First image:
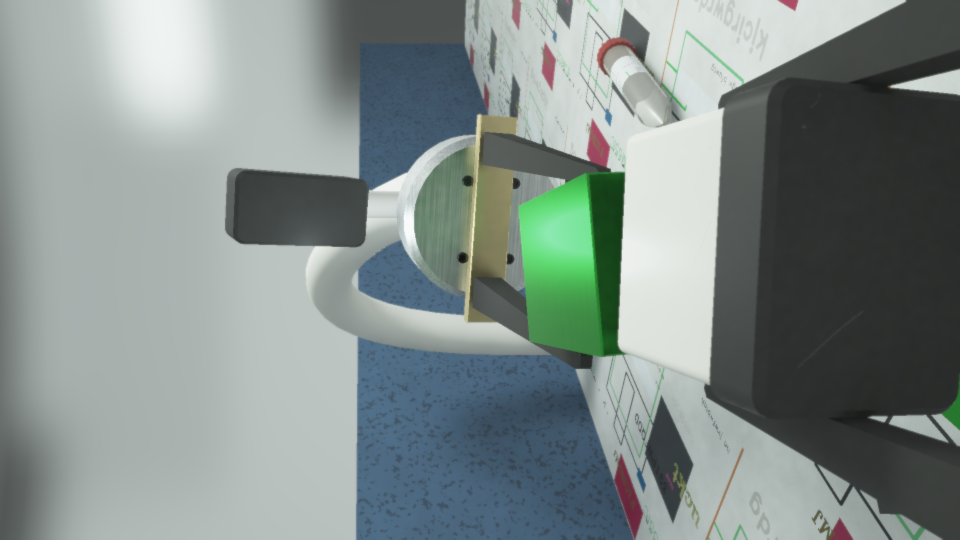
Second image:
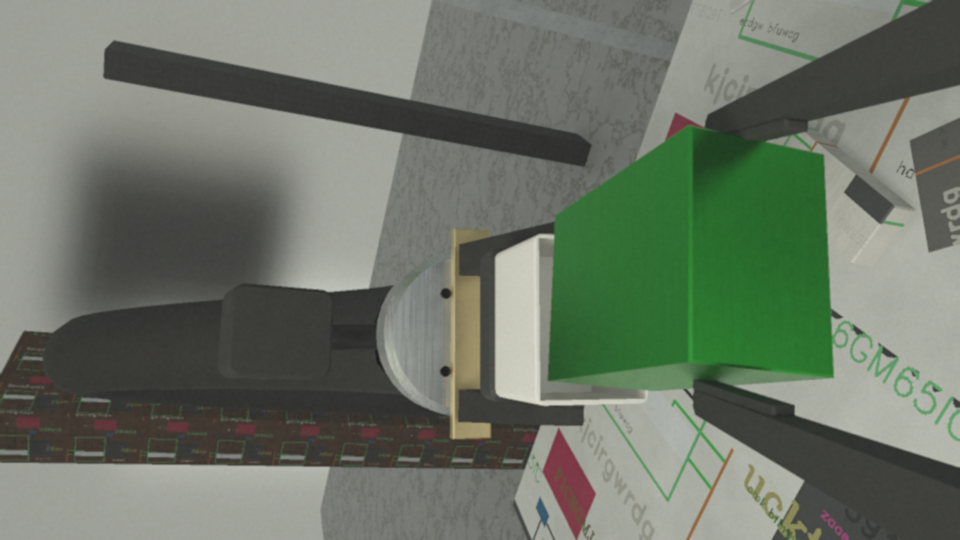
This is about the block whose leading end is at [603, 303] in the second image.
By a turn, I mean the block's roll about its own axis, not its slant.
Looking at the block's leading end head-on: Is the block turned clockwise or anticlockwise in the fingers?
Anticlockwise
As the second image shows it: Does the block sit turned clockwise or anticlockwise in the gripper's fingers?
Clockwise
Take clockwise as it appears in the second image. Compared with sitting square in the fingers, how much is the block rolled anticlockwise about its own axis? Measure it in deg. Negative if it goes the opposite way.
-5.9
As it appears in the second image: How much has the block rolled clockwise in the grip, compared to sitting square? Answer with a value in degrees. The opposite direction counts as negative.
5.9
